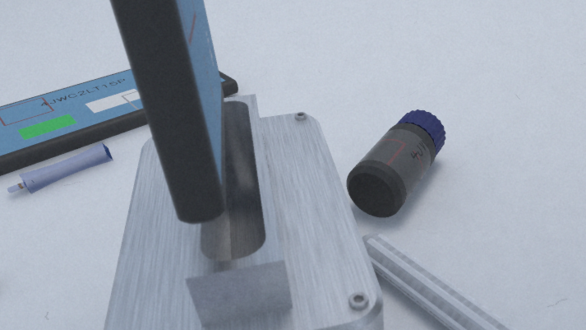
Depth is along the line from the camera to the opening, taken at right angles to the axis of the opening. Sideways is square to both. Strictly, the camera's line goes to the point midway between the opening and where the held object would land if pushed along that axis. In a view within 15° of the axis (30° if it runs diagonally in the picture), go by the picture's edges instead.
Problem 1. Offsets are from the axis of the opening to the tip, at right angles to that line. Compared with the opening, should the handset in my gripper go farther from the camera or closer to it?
It should go farther from the camera.
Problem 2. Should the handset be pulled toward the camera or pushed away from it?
pushed
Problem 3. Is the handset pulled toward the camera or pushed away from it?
pulled
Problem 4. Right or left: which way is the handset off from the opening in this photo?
It's off to the left.
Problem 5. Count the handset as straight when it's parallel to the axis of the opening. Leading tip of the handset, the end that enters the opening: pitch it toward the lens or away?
Away
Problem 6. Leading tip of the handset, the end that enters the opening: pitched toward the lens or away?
Toward the lens
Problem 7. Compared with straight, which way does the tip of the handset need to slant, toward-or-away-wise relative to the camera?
Away from the camera
